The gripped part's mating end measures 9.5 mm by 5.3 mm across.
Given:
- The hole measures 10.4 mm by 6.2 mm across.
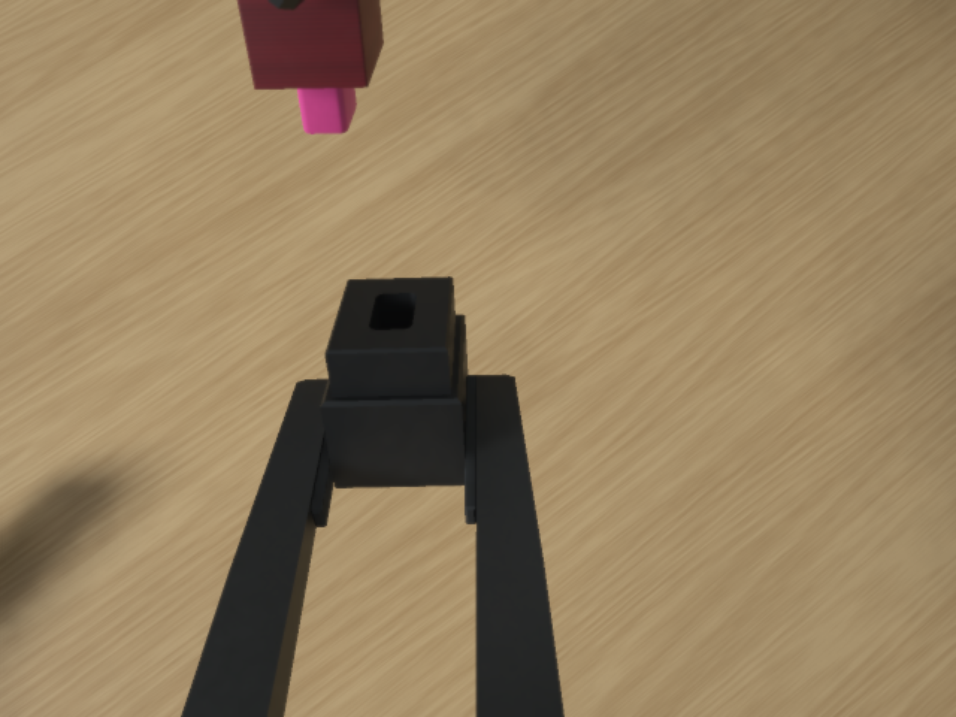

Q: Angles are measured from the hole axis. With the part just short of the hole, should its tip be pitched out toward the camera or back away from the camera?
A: Out toward the camera
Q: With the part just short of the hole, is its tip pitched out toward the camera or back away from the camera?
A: Back away from the camera
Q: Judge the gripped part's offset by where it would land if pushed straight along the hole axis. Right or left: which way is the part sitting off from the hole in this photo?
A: left
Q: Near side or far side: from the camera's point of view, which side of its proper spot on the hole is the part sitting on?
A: Near side
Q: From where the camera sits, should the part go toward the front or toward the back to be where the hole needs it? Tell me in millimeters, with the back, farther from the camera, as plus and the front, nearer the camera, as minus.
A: +1.2 mm
